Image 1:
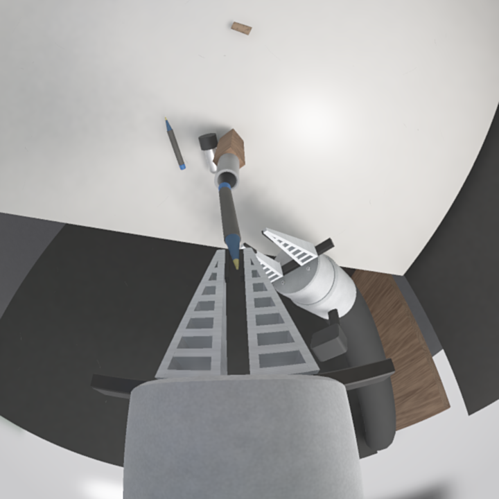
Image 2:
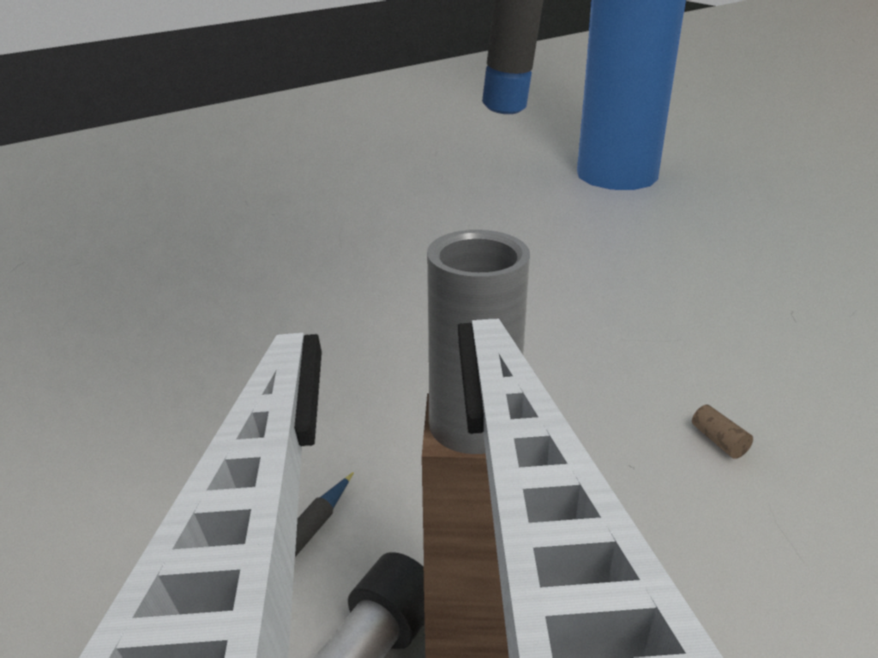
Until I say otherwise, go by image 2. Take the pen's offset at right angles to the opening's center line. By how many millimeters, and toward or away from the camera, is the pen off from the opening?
6 mm away from the camera.

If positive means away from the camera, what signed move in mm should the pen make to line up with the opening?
-6 mm

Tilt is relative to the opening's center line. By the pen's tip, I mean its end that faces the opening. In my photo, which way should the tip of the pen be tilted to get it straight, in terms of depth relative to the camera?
Toward the camera

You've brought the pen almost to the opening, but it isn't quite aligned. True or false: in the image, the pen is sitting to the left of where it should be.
False

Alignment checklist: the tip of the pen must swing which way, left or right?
right

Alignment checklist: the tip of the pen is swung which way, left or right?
left
